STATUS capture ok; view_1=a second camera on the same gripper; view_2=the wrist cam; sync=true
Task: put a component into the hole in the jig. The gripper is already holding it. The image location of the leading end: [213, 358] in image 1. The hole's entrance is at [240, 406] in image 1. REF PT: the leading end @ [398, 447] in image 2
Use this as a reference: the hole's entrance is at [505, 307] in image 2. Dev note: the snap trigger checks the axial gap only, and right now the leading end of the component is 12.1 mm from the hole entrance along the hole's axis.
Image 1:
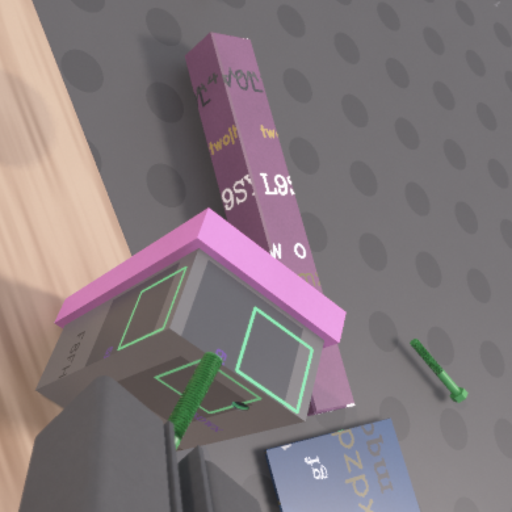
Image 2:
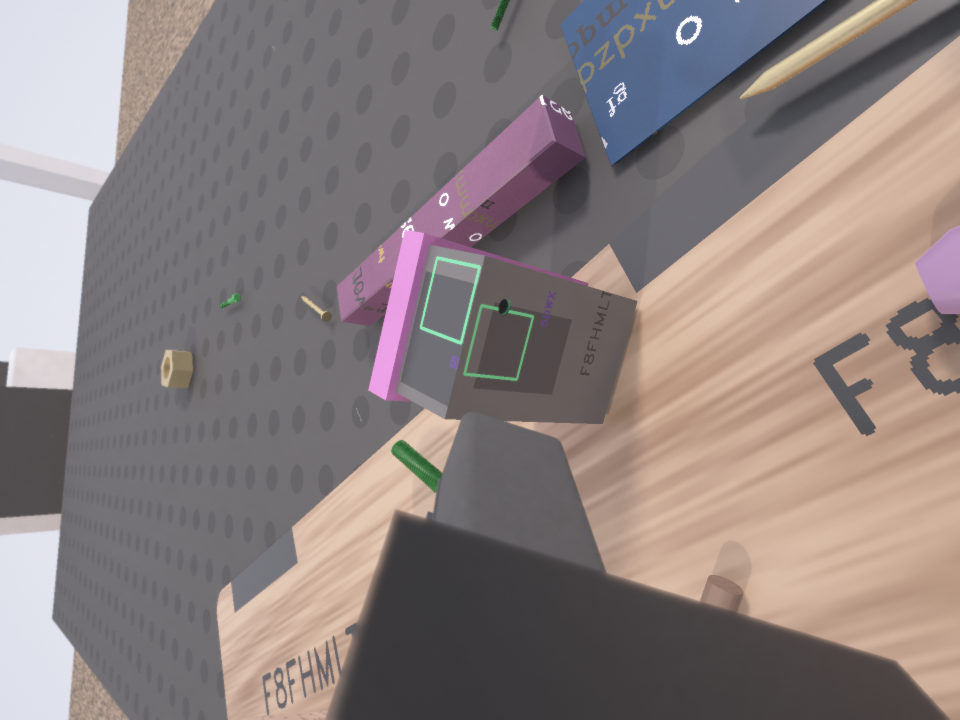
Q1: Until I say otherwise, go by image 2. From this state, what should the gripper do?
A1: Tilt the component's rear end 7 deg up in the image and 6 deg closer to the camera, pivoting on its leading end. Shift the component 30.8 mm up in the image and 20.7 mm farther from the camera. Then slide it straight in.
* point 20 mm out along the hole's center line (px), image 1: [212, 504]
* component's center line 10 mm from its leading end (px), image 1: [183, 413]
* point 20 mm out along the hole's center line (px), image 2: [580, 328]
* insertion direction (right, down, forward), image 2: [-0.64, -0.26, 0.72]
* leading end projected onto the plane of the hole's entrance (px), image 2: [361, 422]
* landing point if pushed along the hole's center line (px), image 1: [234, 292]
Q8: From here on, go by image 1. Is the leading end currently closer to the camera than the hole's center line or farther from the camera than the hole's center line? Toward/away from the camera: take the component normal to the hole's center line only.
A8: closer
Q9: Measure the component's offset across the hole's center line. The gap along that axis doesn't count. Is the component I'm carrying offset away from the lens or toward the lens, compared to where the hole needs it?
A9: It's offset toward the lens.
